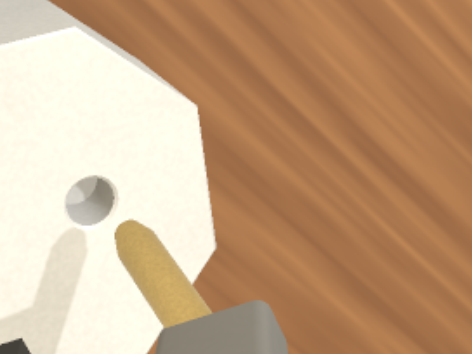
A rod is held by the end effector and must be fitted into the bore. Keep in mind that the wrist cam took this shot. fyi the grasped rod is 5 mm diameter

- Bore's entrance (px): [91, 203]
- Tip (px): [127, 232]
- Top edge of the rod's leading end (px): [128, 219]
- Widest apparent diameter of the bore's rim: 52 px
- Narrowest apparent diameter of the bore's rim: 44 px
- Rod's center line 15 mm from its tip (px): [179, 307]
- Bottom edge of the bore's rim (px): [91, 226]
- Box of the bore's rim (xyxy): [67, 178, 115, 227]
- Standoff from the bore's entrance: 12.4 mm
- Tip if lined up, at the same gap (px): [123, 243]
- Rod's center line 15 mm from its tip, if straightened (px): [175, 290]
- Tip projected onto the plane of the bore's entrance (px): [95, 192]
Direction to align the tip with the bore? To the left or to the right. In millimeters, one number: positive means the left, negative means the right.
+0.6
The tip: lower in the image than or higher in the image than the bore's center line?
Higher
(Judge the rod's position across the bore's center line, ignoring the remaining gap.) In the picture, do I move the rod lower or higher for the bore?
Move it lower in the picture.
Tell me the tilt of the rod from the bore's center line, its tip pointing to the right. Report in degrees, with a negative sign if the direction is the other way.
-2
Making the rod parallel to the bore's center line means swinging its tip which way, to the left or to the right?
Right
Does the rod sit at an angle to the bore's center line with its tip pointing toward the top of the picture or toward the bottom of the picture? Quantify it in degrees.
Up, 8°
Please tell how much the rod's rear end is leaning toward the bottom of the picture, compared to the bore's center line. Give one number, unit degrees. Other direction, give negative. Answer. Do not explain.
+8
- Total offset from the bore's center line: 1.4 mm
